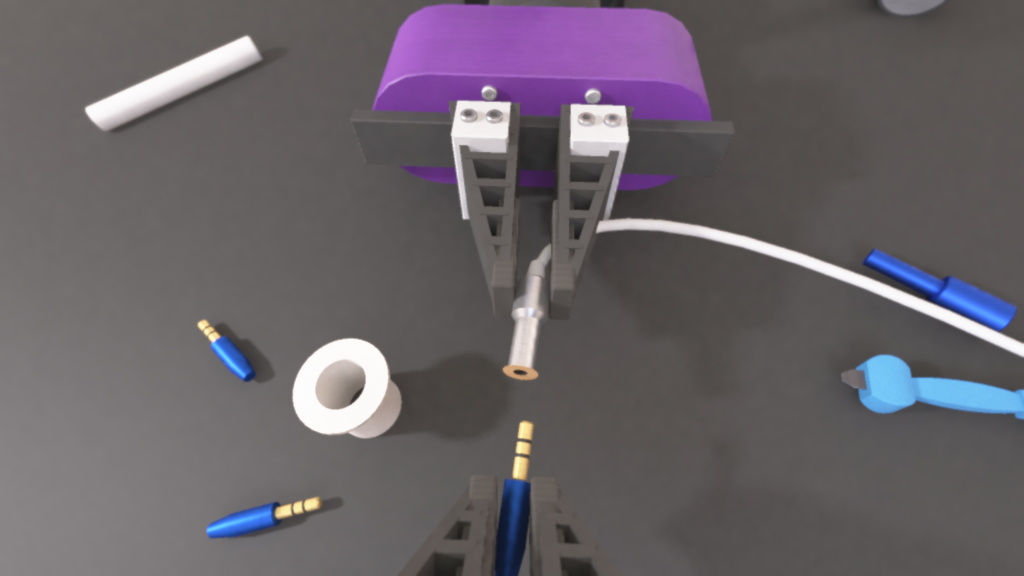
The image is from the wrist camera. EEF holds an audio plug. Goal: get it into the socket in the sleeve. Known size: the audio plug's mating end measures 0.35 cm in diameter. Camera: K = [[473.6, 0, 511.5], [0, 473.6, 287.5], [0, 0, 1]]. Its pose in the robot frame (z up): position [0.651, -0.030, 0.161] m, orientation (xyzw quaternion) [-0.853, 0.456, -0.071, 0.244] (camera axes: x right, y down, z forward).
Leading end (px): x=527, y=422
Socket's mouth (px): x=520, y=372
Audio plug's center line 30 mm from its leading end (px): x=508, y=557
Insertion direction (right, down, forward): [0.16, -0.83, 0.53]
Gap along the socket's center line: 12.2 mm
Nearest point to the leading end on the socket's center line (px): x=513, y=417
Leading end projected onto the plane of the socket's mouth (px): x=533, y=377
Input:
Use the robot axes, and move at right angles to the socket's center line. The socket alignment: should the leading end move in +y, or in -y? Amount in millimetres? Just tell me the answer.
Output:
+y, 3.1 mm
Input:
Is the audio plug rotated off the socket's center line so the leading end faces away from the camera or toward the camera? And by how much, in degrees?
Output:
Toward, 6°
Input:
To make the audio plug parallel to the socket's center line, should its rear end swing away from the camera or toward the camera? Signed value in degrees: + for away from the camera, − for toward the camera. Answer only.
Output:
-6
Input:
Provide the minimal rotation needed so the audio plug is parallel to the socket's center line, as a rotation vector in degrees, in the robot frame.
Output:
[-3, 6, 0]
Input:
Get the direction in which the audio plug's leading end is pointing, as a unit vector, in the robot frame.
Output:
[0.90, 0.44, 0.04]
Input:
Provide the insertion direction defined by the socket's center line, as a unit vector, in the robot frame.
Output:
[0.89, 0.45, -0.08]
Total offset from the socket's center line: 4.0 mm
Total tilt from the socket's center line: 6°
